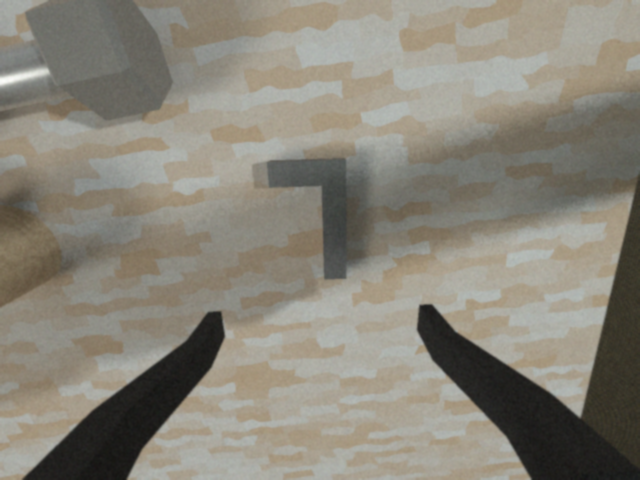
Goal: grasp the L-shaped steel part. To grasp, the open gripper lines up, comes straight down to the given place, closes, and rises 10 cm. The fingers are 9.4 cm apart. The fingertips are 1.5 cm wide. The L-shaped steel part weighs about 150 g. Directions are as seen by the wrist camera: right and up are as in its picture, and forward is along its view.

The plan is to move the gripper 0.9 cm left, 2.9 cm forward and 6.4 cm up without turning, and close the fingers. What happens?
The fingers miss it, and close on air.

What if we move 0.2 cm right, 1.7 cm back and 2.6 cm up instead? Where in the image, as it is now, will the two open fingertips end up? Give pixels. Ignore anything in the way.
[215, 275] and [435, 268]

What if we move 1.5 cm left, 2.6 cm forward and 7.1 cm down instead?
[212, 436] and [377, 430]
